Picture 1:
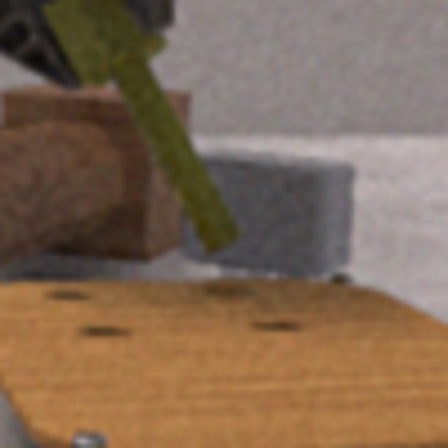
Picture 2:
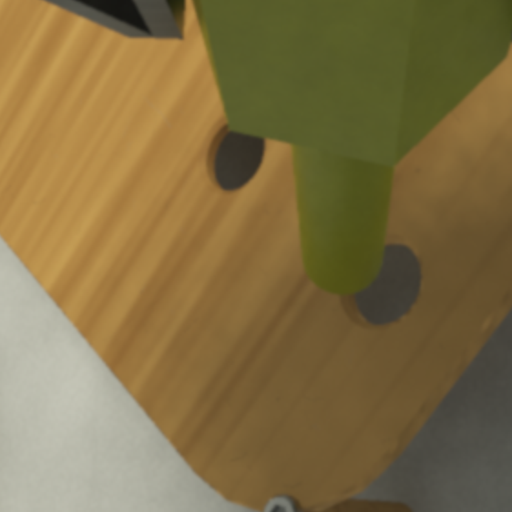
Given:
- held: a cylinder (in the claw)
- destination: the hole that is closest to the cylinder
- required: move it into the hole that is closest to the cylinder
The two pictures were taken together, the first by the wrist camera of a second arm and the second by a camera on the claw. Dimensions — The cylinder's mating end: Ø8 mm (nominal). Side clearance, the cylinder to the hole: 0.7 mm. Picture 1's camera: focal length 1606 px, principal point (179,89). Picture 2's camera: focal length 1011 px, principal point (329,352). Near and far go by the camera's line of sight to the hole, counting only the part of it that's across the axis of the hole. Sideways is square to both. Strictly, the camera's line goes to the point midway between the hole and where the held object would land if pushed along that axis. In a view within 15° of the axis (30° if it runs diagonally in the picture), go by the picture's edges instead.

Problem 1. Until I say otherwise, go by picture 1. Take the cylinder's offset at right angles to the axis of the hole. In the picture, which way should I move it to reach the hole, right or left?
right

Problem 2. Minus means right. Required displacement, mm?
-1 mm

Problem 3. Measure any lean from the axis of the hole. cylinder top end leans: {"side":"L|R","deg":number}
{"side":"L","deg":31}

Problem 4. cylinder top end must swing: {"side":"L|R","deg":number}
{"side":"R","deg":31}

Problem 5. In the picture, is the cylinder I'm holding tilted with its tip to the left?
No

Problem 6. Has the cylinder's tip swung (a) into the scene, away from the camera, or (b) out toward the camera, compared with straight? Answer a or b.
b

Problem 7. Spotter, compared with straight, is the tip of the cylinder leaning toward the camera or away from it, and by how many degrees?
Toward the camera, 15°
